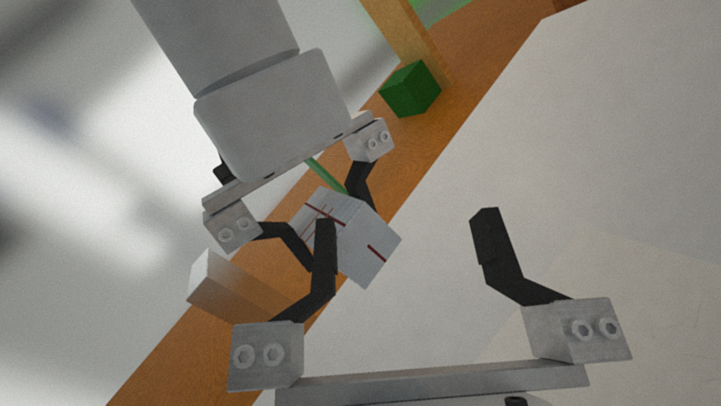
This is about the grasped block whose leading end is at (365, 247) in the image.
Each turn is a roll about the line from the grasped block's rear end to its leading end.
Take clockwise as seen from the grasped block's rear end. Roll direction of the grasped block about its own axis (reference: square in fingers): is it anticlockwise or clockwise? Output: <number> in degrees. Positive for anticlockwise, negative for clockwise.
-18.4
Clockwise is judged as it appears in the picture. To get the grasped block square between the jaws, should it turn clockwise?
Yes
